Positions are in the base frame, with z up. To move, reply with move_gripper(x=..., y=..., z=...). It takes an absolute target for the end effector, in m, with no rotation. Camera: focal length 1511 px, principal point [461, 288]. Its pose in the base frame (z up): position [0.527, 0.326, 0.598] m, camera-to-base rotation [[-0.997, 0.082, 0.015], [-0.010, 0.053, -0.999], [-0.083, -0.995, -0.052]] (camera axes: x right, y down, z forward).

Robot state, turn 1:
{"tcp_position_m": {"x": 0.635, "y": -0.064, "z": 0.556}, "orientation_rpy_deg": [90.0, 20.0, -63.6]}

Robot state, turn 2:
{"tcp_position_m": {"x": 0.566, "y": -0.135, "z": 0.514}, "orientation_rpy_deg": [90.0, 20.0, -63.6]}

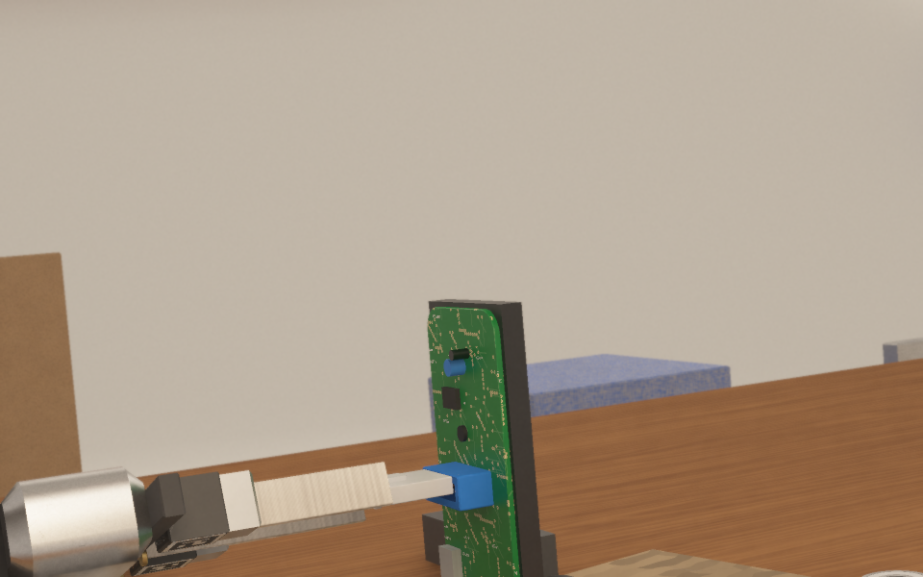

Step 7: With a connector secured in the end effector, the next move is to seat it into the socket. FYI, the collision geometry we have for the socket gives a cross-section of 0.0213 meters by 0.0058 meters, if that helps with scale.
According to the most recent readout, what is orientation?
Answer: [90.0, 20.0, -63.6]
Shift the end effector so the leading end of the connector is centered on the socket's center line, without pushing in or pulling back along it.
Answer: move_gripper(x=0.566, y=-0.135, z=0.512)
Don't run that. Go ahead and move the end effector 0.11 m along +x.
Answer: move_gripper(x=0.676, y=-0.135, z=0.514)
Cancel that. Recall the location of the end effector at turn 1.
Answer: {"x": 0.635, "y": -0.064, "z": 0.556}
